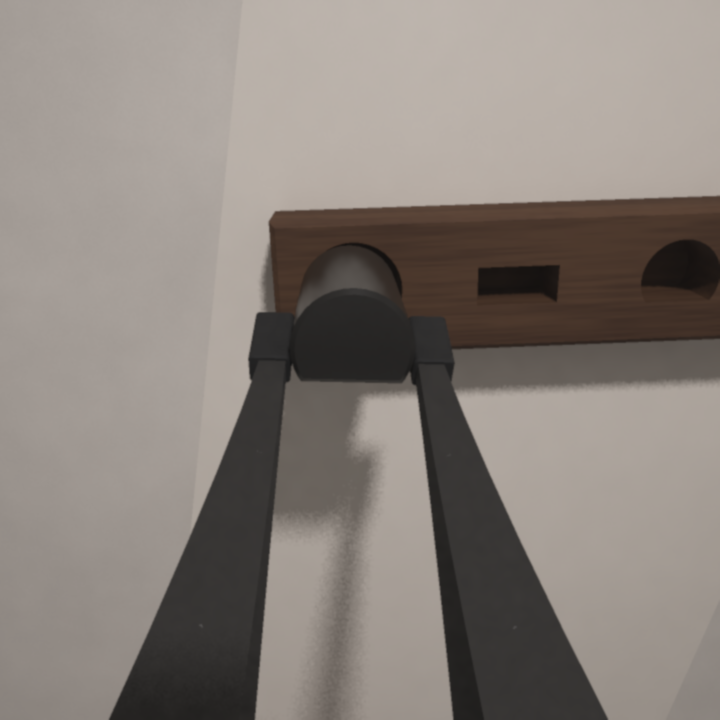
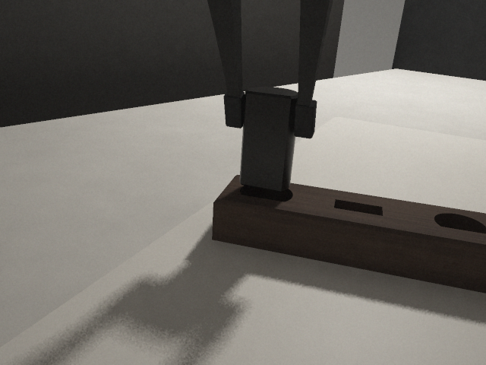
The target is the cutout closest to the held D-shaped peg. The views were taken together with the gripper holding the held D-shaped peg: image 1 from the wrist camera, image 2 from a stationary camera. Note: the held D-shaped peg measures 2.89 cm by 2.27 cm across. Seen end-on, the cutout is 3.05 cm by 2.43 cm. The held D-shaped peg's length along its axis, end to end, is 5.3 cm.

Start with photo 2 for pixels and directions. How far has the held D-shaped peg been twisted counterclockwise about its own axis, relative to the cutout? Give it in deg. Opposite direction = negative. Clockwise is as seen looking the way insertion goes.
-4
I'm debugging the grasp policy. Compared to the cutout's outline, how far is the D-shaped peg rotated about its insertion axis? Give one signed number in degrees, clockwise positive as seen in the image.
4°
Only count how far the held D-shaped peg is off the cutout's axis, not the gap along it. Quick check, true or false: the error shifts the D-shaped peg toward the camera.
False
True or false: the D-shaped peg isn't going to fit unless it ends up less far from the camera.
True
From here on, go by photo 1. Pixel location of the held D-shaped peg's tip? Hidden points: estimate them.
(348, 292)
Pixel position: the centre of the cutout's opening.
(353, 291)
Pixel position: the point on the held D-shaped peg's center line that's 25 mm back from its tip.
(350, 315)
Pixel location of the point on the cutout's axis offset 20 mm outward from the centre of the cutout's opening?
(355, 309)
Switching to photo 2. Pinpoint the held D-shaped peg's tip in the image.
(264, 184)
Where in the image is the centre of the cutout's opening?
(266, 192)
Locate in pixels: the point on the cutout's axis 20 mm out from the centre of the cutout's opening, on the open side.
(269, 159)
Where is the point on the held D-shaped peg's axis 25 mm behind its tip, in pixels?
(268, 142)
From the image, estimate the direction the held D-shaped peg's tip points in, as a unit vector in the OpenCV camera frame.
[-0.05, 0.92, 0.39]
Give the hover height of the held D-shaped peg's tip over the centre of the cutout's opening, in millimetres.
4.3
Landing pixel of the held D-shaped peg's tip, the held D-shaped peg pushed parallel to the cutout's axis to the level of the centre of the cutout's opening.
(263, 191)
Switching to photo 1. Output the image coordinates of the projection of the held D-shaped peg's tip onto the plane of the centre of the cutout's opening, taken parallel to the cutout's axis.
(348, 288)
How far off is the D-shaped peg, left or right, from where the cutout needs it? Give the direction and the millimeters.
1.7 mm left
